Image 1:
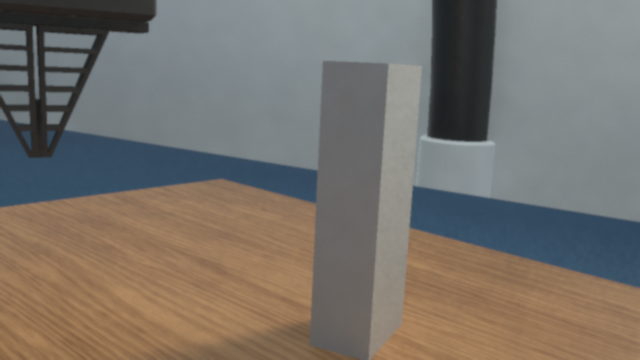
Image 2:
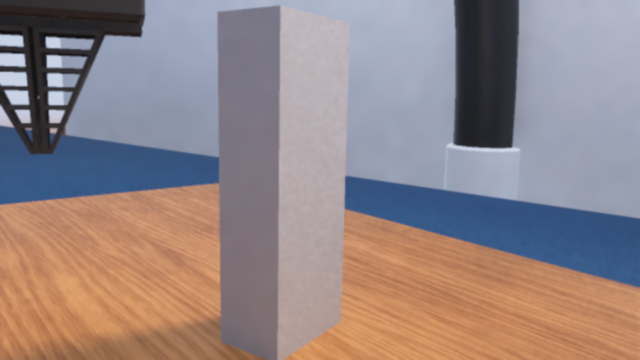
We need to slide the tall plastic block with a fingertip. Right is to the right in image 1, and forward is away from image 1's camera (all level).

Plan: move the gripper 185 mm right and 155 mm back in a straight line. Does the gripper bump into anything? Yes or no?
Yes
